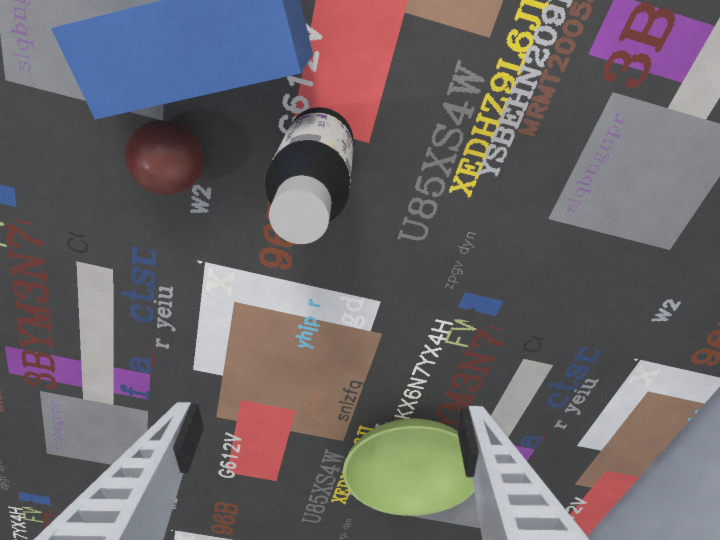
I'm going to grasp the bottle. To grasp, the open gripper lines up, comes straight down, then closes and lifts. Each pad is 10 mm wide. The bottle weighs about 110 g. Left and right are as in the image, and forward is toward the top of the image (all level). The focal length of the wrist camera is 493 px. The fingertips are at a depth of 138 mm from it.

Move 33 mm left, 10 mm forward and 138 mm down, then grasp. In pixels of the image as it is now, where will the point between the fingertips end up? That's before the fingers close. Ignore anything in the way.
(283, 191)

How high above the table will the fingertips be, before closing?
96 mm

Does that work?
Yes.
